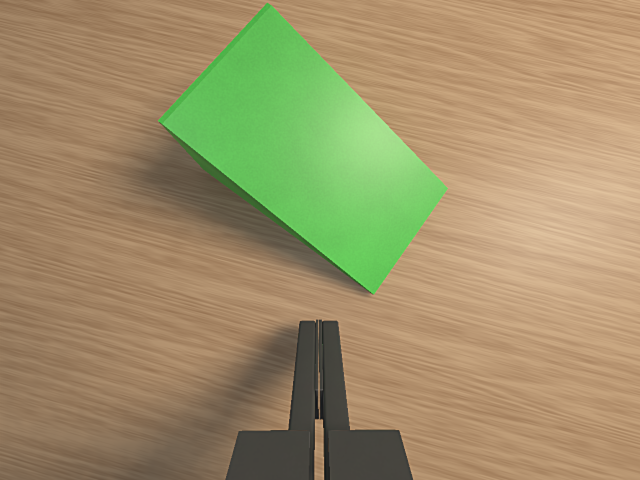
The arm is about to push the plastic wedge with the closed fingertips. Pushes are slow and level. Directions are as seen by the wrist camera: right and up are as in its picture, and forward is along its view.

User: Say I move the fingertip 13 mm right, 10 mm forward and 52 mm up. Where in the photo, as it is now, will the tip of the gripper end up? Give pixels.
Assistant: [348, 204]

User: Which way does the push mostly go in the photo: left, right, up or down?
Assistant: up

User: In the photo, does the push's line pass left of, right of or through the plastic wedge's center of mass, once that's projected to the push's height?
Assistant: Right of it

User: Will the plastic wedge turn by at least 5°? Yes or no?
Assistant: Yes
